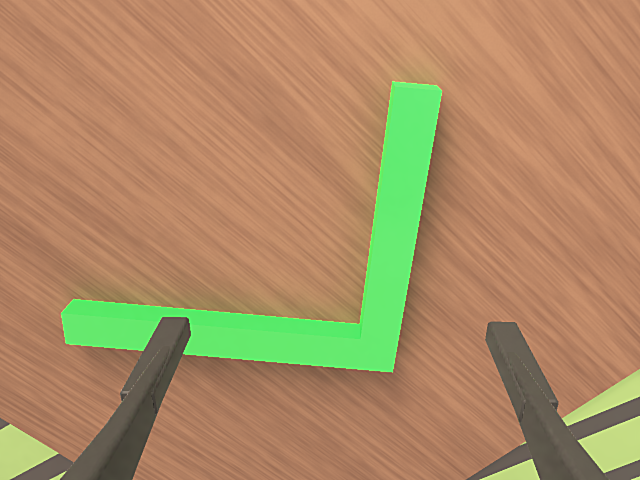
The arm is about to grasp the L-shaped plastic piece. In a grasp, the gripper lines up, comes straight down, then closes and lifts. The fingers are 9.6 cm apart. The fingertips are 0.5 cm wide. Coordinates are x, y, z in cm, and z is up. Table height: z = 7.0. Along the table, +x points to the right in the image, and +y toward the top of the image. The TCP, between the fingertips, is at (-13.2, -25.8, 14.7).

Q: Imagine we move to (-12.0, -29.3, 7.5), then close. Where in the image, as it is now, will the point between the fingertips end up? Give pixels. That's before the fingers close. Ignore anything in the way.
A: (363, 302)

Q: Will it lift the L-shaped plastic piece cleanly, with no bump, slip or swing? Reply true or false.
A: true

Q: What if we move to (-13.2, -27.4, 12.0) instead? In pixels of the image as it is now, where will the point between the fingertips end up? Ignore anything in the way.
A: (336, 321)

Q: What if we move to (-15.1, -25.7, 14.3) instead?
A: (280, 318)

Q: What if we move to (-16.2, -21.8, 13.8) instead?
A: (240, 202)

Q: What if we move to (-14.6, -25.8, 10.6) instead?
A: (303, 268)

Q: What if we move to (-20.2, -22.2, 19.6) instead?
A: (12, 316)

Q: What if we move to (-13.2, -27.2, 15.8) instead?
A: (337, 385)

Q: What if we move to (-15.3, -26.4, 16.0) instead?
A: (268, 367)
